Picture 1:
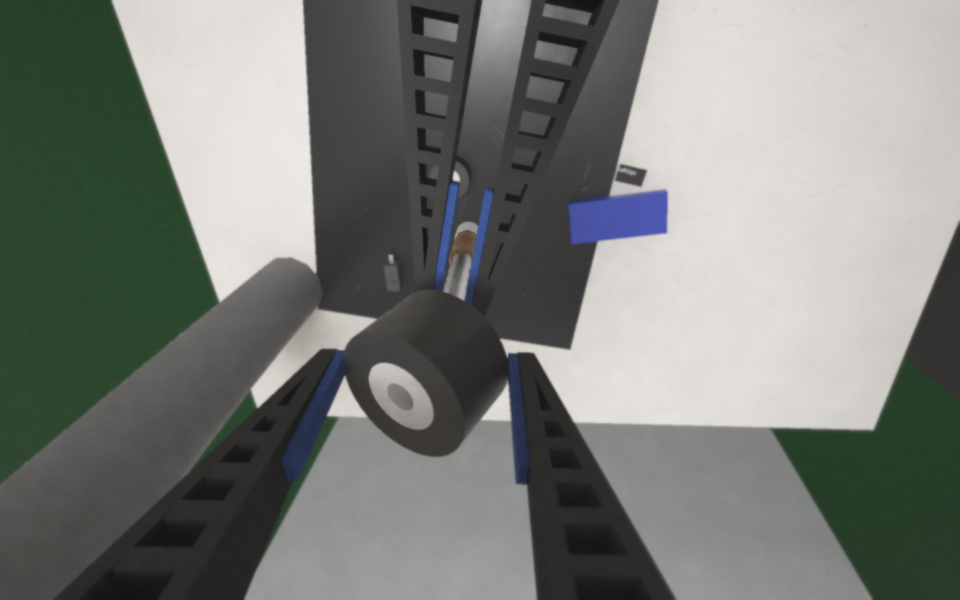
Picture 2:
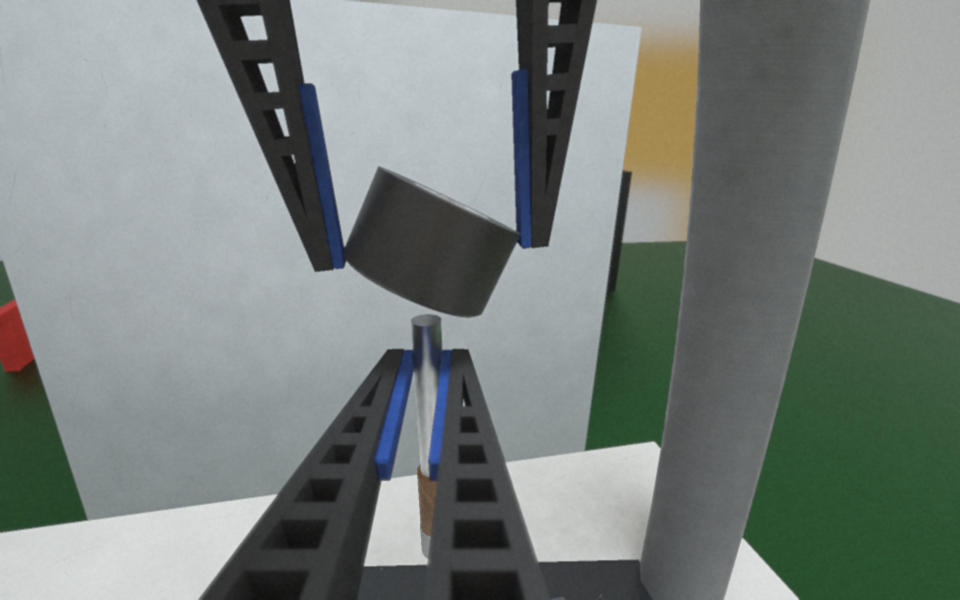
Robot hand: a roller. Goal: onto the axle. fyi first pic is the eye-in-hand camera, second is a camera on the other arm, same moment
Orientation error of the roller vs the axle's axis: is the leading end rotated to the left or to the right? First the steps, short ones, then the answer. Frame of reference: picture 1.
Leading end at (451, 348)
20 mm back along its center line: (403, 394)
If it were straight, that would be at (440, 398)
The difference has a component of 37.9 px to the left
At about 4.4 px/mm, that's 37.9 / 4.4 = 8.6 mm
Its back end leans asin(8.6 / 20) = 25° that way, so its leading end points to the right
=> Right
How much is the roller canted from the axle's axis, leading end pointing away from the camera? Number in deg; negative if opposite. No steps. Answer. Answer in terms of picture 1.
-10
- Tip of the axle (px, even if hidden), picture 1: (446, 325)
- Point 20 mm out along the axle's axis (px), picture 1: (436, 369)
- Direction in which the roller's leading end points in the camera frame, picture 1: [0.51, -0.46, 0.73]
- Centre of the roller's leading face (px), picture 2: (414, 283)
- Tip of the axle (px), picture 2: (426, 319)
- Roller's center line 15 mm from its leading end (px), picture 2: (440, 224)
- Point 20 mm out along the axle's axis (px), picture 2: (421, 237)
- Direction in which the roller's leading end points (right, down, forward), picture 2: [-0.43, 0.88, 0.19]
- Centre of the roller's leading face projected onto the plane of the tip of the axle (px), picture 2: (416, 318)
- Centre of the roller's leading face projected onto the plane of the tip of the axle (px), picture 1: (454, 330)
